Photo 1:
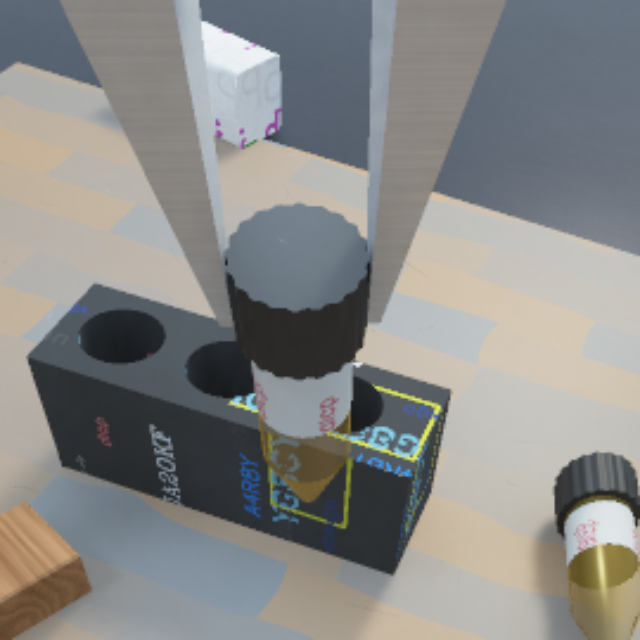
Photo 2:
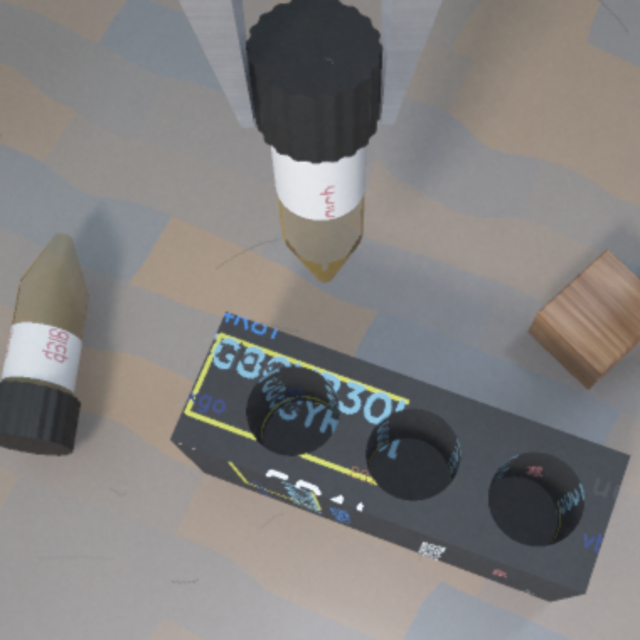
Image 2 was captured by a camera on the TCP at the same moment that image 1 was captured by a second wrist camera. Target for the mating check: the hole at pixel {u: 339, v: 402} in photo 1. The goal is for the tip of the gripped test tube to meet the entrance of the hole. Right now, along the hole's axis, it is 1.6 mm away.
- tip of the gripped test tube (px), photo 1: (308, 493)
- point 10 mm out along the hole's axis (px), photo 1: (342, 363)
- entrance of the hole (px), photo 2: (292, 410)
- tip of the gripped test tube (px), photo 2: (324, 274)
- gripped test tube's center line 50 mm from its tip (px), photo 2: (315, 71)
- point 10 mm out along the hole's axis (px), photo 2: (287, 395)
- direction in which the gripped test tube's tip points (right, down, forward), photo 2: [-0.03, 0.34, 0.94]
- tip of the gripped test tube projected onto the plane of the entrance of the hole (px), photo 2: (325, 278)
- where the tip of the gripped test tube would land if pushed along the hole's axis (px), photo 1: (308, 499)

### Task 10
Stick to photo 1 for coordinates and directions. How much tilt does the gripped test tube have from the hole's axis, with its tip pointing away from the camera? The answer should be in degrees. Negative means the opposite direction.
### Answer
9.6

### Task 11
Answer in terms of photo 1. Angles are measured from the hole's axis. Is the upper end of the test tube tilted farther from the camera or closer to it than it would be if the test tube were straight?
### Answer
closer

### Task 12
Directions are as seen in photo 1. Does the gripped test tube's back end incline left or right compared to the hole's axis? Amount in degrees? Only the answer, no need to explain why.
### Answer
left, 2.1 deg

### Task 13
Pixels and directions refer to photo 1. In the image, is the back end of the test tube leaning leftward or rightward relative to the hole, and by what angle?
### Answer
Leftward, 2.1°

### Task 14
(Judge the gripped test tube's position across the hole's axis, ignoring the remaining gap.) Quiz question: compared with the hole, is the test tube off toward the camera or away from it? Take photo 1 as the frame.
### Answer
Toward it

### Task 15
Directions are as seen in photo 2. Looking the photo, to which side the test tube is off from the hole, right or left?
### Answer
Right

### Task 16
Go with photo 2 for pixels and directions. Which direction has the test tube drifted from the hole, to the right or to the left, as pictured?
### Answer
It has drifted to the right.
